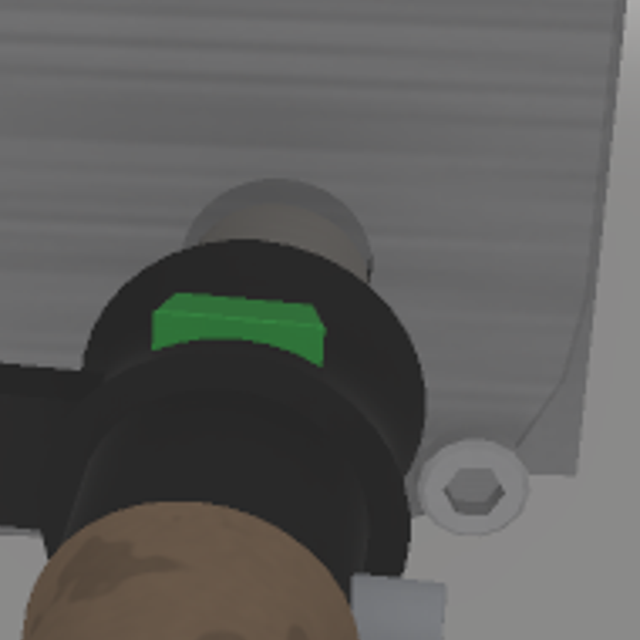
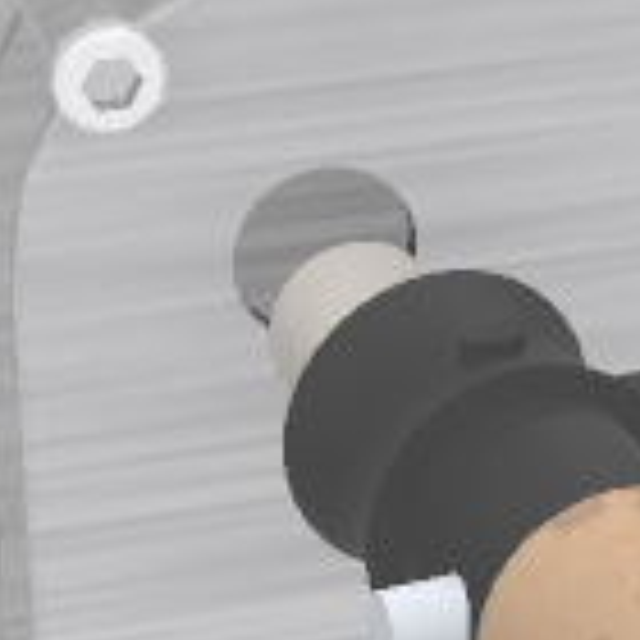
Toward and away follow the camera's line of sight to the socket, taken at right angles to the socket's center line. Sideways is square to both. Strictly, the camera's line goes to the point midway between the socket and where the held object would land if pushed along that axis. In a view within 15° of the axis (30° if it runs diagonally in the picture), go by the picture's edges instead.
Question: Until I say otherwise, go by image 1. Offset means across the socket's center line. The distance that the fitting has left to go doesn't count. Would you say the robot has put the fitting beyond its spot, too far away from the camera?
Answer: No

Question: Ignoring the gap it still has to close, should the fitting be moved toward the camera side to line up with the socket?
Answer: No

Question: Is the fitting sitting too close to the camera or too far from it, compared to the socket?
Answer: Too close

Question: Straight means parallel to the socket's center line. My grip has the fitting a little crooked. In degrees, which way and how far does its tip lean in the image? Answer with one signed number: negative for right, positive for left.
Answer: -6°

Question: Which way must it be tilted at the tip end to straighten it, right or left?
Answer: left
